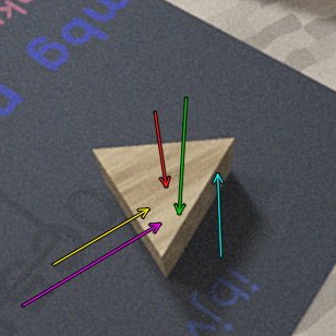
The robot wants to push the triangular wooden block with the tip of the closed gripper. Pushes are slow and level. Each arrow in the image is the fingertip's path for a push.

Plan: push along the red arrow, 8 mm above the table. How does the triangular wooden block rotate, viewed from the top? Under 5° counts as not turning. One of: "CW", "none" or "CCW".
none
